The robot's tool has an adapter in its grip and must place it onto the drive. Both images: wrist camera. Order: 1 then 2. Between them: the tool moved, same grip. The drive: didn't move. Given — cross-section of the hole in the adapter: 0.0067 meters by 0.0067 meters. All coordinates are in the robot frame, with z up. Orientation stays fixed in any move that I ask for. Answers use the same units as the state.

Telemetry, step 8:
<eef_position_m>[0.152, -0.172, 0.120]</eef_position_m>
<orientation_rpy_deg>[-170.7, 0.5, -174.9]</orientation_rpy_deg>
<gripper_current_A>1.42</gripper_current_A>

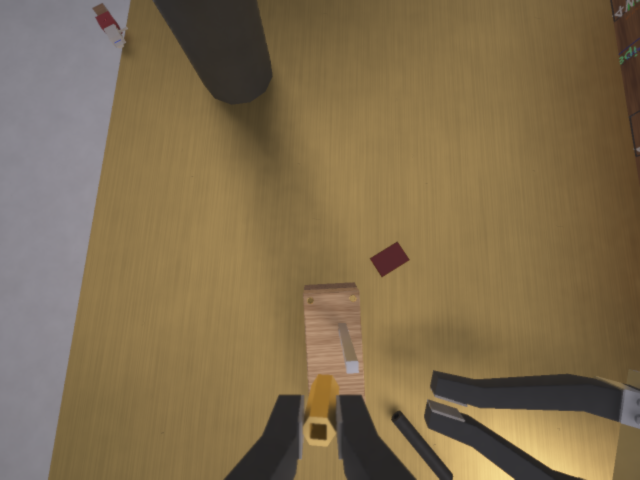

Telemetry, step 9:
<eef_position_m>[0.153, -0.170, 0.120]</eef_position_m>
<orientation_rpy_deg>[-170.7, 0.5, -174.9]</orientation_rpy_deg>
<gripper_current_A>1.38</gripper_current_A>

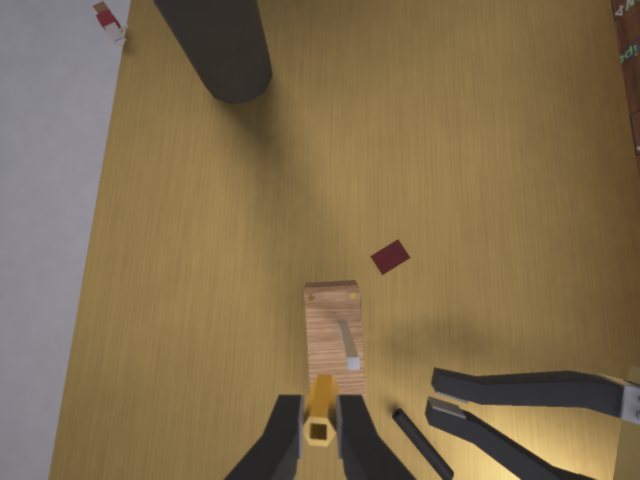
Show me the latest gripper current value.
1.38 A
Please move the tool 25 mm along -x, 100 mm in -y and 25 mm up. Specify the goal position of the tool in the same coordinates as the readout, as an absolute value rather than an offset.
[0.128, -0.270, 0.145]
